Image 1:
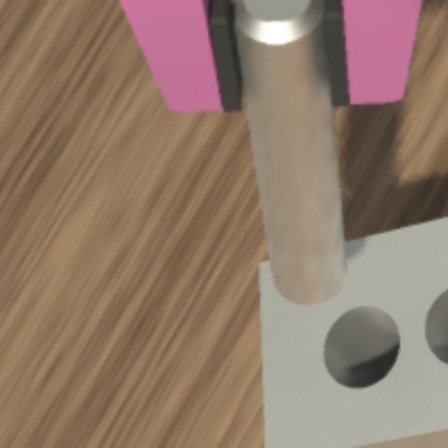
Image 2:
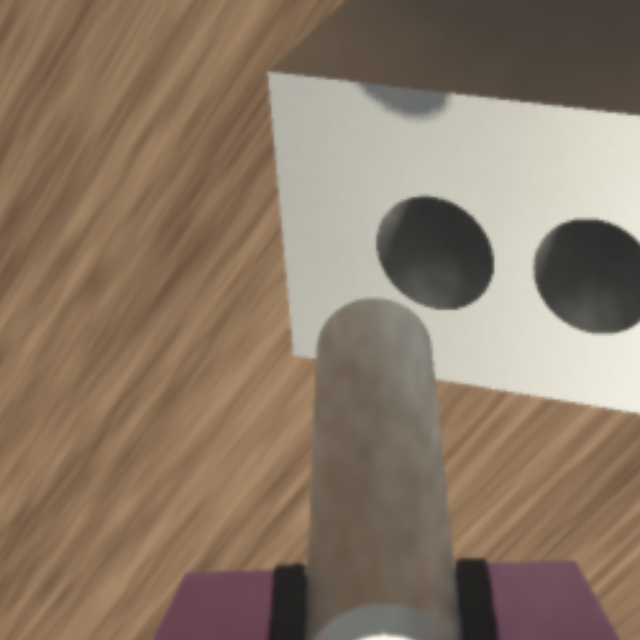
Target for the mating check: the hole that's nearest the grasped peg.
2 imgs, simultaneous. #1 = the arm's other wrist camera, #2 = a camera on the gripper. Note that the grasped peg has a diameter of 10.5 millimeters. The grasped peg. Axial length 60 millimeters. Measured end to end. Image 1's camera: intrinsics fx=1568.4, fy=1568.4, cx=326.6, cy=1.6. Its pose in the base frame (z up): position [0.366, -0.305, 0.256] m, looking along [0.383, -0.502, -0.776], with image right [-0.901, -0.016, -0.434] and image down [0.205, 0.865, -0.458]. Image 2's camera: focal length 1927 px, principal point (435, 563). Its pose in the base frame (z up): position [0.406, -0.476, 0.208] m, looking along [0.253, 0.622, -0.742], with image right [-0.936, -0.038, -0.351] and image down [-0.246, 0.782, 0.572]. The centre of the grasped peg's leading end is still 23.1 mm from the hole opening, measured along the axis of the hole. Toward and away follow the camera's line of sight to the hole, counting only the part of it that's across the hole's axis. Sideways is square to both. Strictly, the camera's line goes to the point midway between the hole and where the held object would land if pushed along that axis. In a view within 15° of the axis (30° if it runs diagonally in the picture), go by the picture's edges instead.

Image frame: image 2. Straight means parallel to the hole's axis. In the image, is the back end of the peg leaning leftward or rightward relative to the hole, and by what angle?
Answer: Rightward, 13°

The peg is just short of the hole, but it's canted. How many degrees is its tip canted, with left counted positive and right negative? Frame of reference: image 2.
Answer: +13°

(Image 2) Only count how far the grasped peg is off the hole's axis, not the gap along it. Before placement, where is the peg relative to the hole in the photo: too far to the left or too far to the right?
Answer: It's too far to the right.

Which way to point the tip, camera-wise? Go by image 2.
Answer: Toward the camera.

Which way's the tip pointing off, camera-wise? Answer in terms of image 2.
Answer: Away from the camera.

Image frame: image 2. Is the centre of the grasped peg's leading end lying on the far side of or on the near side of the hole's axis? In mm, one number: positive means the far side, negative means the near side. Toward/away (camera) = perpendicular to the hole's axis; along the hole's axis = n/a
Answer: -3.8

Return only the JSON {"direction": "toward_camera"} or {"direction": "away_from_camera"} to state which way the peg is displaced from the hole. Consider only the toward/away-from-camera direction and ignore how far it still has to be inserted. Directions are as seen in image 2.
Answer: {"direction": "toward_camera"}
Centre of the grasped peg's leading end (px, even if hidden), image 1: (310, 277)
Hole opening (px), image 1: (361, 346)
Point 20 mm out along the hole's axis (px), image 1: (302, 306)
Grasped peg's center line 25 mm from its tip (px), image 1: (298, 175)
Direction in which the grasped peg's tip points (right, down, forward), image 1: [0.05, 0.66, 0.75]
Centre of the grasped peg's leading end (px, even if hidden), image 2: (374, 346)
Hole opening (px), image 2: (434, 254)
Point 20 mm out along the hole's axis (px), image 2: (359, 350)
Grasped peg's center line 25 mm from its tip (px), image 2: (377, 460)
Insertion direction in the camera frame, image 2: [0.35, -0.57, 0.74]
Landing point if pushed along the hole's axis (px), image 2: (460, 234)
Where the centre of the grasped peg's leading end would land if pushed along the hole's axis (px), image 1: (377, 326)

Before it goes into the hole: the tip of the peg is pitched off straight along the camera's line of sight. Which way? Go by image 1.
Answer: Away from the lens

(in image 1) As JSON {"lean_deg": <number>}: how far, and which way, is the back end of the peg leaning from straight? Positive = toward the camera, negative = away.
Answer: {"lean_deg": 11}

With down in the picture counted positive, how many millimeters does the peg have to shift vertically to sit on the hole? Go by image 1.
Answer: 3.9 mm

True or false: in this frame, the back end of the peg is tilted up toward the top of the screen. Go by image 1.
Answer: True

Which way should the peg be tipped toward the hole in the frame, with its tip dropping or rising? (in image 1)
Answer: rising
